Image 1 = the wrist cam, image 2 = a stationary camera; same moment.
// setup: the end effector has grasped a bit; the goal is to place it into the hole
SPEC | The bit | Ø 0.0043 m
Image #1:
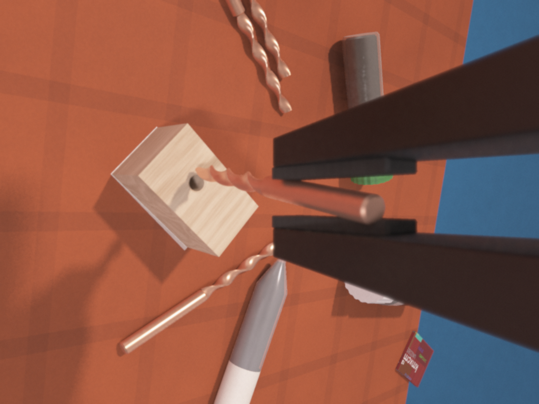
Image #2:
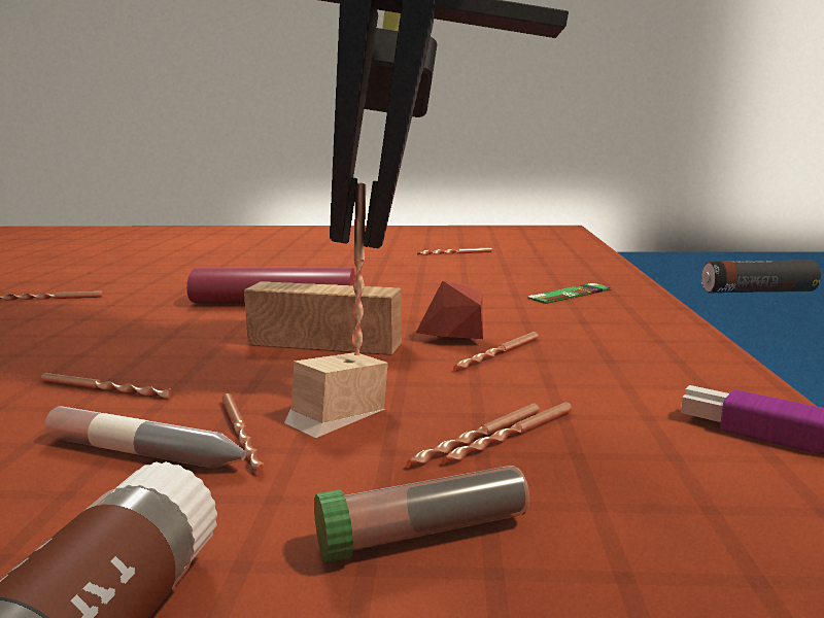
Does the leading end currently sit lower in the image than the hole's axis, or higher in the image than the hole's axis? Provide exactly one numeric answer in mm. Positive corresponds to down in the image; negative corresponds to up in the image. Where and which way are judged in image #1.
-3.1

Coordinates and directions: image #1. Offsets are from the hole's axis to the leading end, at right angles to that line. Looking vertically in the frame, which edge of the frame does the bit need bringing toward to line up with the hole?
The bottom edge

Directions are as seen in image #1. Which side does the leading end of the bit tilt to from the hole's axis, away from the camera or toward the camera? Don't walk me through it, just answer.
away

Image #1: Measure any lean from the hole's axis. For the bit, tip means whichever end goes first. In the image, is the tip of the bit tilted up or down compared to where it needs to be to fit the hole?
up
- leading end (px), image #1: (202, 171)
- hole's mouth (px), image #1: (197, 183)
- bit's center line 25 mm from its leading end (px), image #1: (242, 180)
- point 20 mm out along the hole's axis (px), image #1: (239, 186)
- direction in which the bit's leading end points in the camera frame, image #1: [-0.47, -0.13, 0.87]
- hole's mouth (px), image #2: (348, 361)
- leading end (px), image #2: (357, 355)
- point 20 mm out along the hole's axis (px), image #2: (352, 311)
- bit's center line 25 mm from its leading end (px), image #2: (358, 291)
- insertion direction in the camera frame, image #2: [-0.09, 0.98, 0.17]
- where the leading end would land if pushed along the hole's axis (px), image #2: (356, 361)
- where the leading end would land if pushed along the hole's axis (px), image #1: (197, 171)
